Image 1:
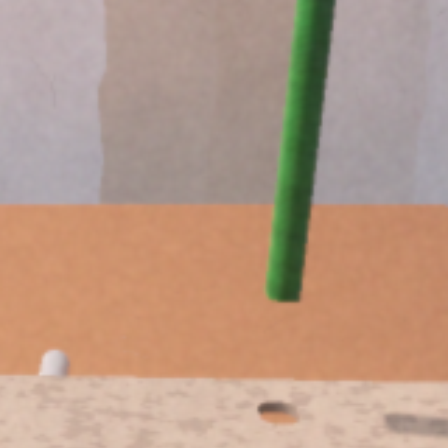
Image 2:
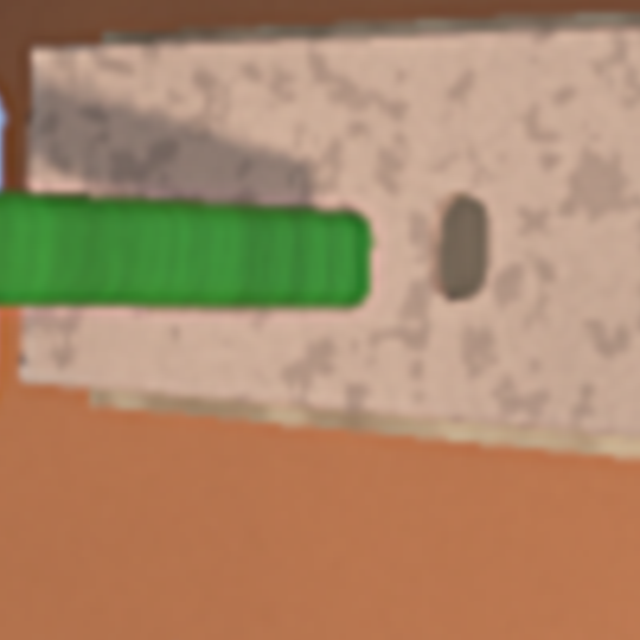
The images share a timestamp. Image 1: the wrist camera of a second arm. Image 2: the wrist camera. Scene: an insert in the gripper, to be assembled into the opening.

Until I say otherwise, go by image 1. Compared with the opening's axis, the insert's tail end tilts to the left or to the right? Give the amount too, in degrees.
3° right
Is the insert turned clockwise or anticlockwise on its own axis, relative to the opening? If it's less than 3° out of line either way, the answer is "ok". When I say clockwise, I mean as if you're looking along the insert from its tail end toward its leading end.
ok
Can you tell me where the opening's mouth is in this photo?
(278, 412)
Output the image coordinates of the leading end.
(282, 294)
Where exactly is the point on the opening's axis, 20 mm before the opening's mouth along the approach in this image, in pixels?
(288, 256)
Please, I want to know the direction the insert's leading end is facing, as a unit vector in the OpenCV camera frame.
[-0.08, 0.95, 0.31]
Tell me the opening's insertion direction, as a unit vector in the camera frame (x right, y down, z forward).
[-0.04, 0.95, 0.32]
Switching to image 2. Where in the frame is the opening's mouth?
(458, 247)
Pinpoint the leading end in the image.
(348, 259)
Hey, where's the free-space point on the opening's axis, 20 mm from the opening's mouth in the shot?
(302, 238)
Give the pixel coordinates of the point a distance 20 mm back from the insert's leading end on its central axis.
(157, 253)
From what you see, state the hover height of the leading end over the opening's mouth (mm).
14.9
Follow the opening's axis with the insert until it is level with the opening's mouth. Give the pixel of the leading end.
(462, 264)
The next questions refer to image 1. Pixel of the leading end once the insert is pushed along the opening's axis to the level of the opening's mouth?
(275, 409)
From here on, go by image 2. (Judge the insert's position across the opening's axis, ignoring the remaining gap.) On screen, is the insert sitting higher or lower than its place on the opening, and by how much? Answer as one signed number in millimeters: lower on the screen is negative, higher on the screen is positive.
-1.2 mm
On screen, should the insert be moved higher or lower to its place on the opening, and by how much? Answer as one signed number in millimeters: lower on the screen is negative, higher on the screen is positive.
+1.2 mm
